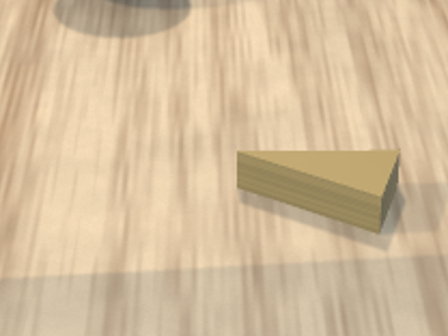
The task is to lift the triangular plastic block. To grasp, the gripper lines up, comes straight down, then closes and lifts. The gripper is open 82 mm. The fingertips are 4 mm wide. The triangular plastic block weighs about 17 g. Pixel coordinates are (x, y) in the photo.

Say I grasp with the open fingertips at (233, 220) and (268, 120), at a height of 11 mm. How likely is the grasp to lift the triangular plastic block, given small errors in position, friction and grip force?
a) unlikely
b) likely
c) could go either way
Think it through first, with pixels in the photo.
Way in: clear.
The fingers overlap it by 5 mm from their tips.
Width at the pads: 4 mm
Once gripped, the pads press on it about 15° from head-on.
Weight: about 17 g
Center of mass: (338, 184), 35 mm horizontally from the middle of where it's gripped
The pads can hold that.
Answer: b
